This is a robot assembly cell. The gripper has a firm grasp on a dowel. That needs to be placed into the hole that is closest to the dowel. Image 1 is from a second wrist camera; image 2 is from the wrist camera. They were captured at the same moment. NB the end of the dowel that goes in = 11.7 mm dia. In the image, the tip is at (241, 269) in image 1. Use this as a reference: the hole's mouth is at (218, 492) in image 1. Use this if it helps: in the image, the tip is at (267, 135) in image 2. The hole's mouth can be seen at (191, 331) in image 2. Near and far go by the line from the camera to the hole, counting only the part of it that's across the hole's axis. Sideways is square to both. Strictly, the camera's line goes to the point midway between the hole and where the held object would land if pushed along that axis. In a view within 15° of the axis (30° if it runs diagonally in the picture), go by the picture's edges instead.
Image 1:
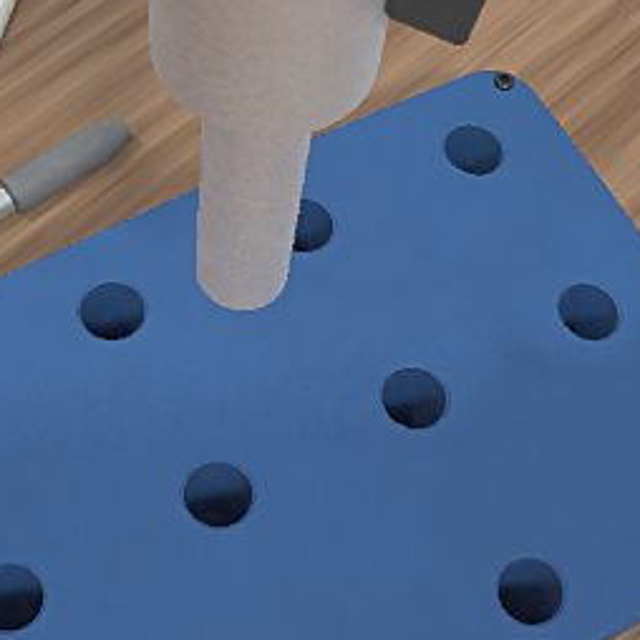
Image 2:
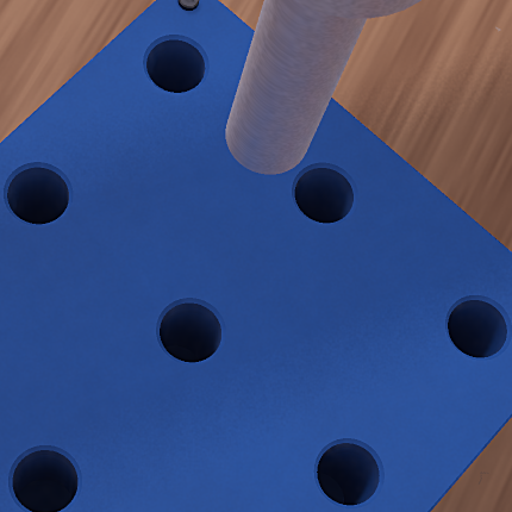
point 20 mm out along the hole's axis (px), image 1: (222, 453)
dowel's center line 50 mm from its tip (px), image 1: (267, 16)
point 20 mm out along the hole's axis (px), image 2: (204, 297)
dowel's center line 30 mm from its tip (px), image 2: (314, 9)
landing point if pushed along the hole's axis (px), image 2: (191, 330)
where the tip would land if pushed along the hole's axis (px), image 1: (218, 493)
